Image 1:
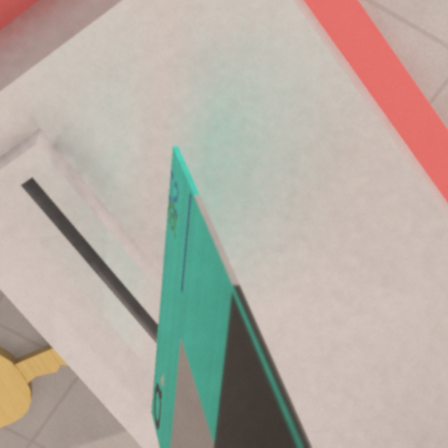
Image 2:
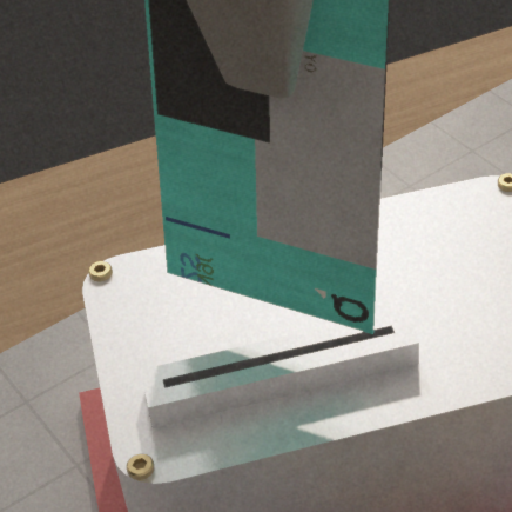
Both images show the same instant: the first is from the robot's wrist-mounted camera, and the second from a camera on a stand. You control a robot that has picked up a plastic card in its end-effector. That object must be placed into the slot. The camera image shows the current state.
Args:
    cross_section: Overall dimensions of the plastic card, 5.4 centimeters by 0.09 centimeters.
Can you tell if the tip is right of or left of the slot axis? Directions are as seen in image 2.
Left
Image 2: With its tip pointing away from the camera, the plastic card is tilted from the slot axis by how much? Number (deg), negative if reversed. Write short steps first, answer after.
If it were straight, the plastic card would be seen about 44° from end-on
It's seen about 51° from end-on
Its back end leans 51 - 44 = 7° farther from the camera, so its tip points closer to the camera
=> -7
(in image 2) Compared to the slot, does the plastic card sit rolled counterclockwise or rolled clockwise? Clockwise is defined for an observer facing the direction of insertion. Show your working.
Across its tip, its midline runs from (172, 274) to (367, 332)
Matched to the slot, that would run from (159, 319) to (371, 285)
So it's rolled about 40° clockwise
=> Clockwise
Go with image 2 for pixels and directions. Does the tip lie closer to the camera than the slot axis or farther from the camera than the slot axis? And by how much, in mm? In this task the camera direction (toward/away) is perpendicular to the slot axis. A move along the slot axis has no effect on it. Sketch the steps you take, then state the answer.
Image 2: tip at (267, 302), slot at (280, 356)
Image 1: tip at (163, 287), slot at (119, 290)
Let g be the gap along the axis, d the offset away from image 2's camera, and s the offset to the right in image 2
s ≈ -1.7 mm
In image 2 it looks 12.8 mm out along the axis: 0.67 g + 0.75 d = 12.8
In image 1 it looks -0.9 mm out along the axis: 0.51 g - 0.41 d + 0.75 s = -0.9
Solving: g = 8.4 mm, d = 9.6 mm
=> 9.6 mm farther
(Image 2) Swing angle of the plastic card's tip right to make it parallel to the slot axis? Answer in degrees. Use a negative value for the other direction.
4
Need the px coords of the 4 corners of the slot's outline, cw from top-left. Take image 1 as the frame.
(20, 185), (32, 176), (212, 388), (200, 395)
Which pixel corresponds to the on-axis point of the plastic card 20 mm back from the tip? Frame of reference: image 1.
(183, 352)
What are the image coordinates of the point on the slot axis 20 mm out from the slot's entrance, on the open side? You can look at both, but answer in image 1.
(117, 351)
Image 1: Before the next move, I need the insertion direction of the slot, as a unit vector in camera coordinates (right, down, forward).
[0.12, -0.42, 0.90]
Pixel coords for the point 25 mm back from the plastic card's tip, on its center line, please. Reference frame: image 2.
(265, 215)
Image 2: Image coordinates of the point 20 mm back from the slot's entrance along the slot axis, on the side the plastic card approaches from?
(274, 296)
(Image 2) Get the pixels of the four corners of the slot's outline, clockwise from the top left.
(162, 379), (391, 325), (395, 333), (164, 388)
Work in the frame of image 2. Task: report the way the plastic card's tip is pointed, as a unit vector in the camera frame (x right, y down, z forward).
[-0.03, 0.80, 0.59]
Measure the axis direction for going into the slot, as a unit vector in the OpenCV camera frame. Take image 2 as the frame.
[0.02, 0.72, 0.69]
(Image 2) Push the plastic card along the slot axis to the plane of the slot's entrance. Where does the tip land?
(270, 326)
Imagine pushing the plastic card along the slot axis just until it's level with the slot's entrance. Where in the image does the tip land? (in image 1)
(162, 263)
